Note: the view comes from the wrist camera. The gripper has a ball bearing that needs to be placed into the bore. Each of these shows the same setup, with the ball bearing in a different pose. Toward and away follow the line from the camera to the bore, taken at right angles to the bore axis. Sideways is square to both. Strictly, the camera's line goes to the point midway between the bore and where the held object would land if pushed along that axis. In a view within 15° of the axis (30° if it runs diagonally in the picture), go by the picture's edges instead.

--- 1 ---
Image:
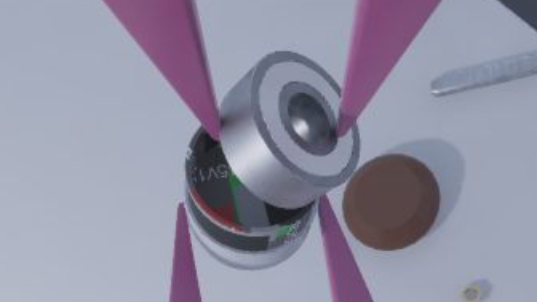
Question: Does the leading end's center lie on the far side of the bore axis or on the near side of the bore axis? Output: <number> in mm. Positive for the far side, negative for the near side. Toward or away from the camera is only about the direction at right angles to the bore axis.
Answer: 2.6

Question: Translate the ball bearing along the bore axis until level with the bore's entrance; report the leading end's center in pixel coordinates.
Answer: (271, 161)

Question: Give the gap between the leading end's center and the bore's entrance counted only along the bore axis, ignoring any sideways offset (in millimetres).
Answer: 9.7

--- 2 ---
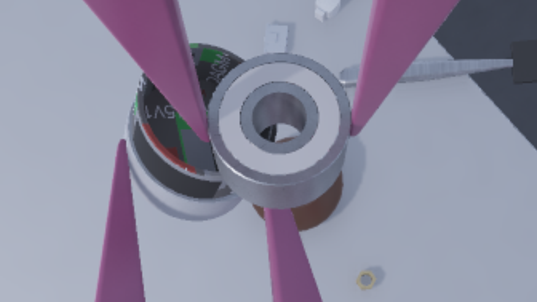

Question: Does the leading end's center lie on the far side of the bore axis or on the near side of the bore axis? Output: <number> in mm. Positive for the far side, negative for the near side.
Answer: -2.4

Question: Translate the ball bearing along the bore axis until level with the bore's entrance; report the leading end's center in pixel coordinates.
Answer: (272, 157)

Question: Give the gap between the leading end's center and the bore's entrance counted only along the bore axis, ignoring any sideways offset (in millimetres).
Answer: 6.6

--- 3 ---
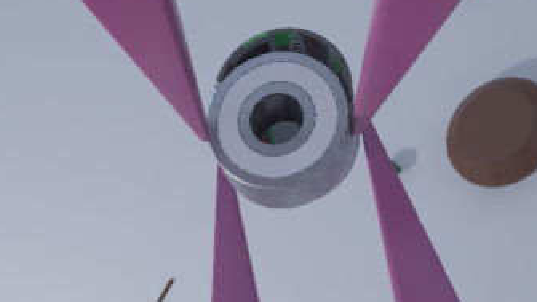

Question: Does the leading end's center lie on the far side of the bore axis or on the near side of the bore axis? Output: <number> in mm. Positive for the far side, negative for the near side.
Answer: -16.6

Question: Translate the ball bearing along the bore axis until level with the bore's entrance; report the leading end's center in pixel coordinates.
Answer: (285, 148)

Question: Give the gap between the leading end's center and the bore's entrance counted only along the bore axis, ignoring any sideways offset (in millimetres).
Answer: 1.9
